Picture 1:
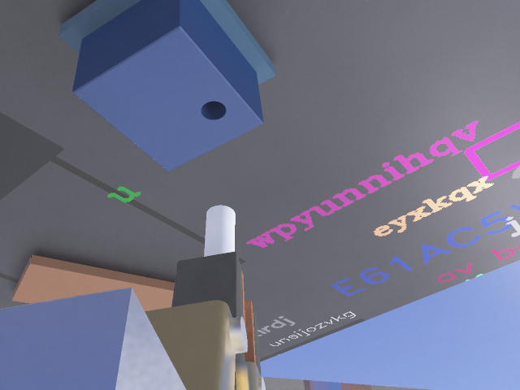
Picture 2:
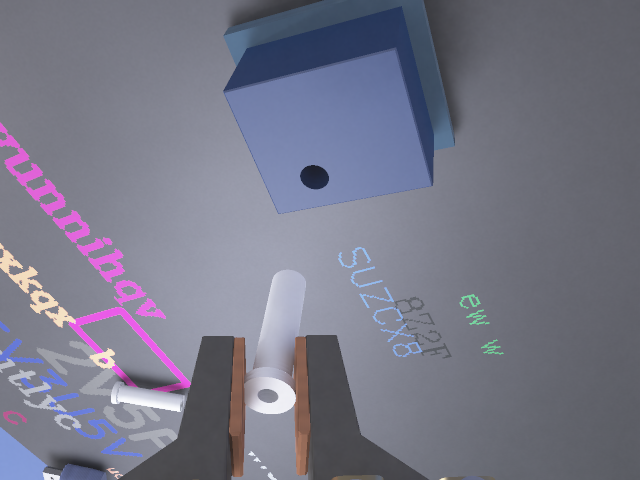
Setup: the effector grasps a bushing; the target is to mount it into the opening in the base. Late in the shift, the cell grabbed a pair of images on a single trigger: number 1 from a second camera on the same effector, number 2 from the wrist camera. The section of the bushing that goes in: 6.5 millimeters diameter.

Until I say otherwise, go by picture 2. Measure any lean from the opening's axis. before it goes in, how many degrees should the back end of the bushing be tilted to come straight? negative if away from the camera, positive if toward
-4°
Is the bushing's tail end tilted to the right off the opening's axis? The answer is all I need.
yes
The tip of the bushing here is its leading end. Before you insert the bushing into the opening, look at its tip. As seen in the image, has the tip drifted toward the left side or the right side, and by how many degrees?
The left side, 3 degrees
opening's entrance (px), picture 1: (213, 110)
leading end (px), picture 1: (220, 214)
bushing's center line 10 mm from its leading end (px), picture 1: (219, 250)
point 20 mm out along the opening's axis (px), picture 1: (217, 166)
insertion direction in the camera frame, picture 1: [-0.10, -0.78, 0.62]
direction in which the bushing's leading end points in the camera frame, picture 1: [-0.02, -0.76, 0.65]
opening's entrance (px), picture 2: (314, 177)
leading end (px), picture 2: (289, 282)
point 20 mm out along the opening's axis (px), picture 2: (300, 231)
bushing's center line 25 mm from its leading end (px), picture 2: (270, 384)
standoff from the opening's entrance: 35.0 mm
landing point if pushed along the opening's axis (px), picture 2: (316, 178)
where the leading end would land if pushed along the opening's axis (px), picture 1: (214, 109)
